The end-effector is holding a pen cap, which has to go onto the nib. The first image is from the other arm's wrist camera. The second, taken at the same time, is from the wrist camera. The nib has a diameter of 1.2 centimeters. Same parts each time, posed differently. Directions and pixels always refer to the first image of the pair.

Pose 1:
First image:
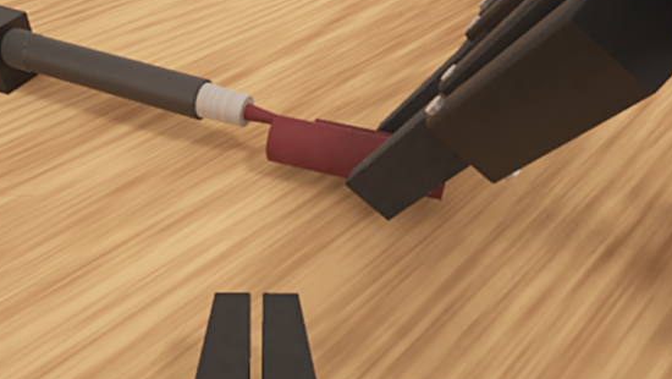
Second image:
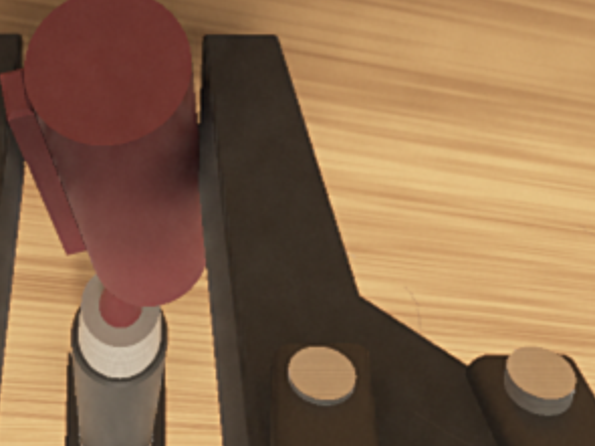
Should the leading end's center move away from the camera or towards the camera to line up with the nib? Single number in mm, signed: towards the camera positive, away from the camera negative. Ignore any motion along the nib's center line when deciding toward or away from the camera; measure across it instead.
+0.1
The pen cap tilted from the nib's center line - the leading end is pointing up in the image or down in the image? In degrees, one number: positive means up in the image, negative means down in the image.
-4
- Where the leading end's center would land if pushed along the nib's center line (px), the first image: (271,137)
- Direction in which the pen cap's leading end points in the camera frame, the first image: [-0.94, -0.23, 0.25]

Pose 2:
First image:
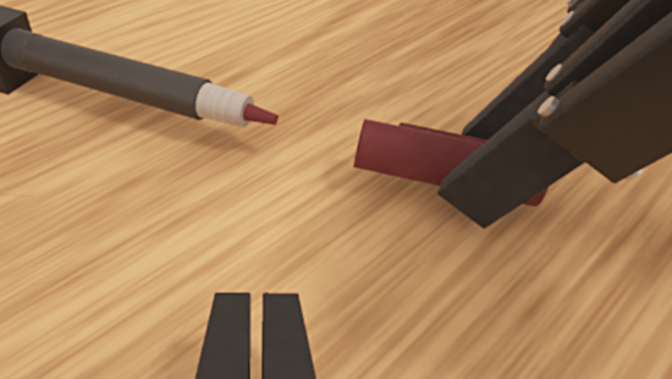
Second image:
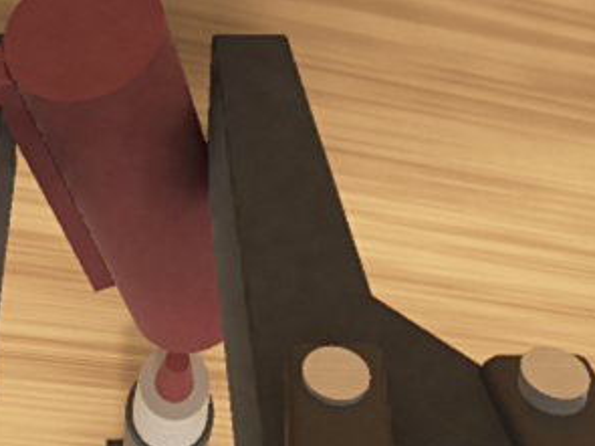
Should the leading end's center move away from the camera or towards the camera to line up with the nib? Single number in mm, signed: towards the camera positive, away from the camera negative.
-0.2
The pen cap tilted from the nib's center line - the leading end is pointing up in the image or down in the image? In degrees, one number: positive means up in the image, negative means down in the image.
-3
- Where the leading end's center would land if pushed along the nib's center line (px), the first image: (275,120)
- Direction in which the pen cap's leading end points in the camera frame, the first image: [-0.97, -0.22, 0.09]
